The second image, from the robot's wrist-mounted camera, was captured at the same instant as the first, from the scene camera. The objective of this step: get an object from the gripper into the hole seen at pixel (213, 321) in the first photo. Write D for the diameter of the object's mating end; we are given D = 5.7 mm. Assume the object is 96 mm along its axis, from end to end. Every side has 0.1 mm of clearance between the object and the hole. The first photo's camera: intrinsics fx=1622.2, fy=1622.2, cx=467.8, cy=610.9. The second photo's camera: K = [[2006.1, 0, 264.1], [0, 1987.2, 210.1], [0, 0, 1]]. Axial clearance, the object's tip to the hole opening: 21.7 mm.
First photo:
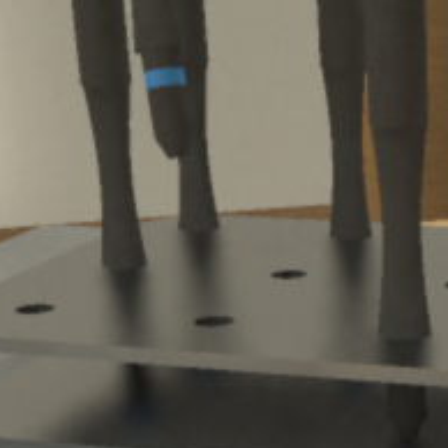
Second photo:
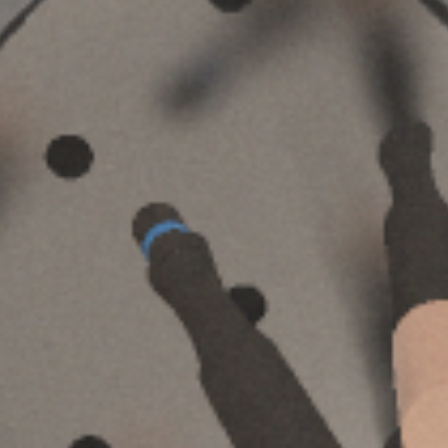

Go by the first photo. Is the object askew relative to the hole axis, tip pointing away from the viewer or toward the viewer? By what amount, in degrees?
toward, 14 degrees
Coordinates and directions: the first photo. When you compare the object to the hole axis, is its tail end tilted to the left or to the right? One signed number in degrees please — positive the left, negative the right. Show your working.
Tip at (177, 157)
10 mm back along its center line: (166, 86)
If it were straight, that would be at (171, 86)
The difference has a component of 5.4 px to the left
At about 7.01 px/mm, that's 5.4 / 7.01 = 0.8 mm
Its tail end leans asin(0.8 / 10) = 5° that way, so its tip points to the right
Final answer: 5
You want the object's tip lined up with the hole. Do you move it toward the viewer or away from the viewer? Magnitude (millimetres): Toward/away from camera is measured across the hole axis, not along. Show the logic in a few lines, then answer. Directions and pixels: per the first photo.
The first photo: tip at (177, 157), hole at (213, 321)
The second photo: tip at (151, 217), hole at (69, 156)
Let g be the gap along the axis, d the offset away from the first photo's camera, and s the offset to the right in the first photo
s ≈ -3.3 mm
In the first photo it looks 23.8 mm out along the axis: 0.97 g + 0.26 d = 23.8
In the second photo it looks 11.0 mm across the axis (right is positive): 1.0 d + 0.03 s = 11.0
Solving: g = 21.6 mm, d = 11.1 mm
Final answer: toward, 11.1 mm
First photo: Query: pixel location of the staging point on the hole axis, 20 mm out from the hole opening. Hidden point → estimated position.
(202, 182)
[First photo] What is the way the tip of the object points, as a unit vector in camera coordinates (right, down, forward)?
[0.13, 0.97, 0.21]
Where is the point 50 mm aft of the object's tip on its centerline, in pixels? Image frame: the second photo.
(256, 396)
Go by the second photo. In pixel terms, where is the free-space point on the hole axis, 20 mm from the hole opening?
(51, 210)
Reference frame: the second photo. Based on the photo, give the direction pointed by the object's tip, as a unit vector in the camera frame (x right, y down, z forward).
[-0.24, -0.33, 0.91]
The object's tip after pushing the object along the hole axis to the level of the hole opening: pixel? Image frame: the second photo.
(162, 157)
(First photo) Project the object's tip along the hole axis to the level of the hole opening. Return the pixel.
(189, 303)
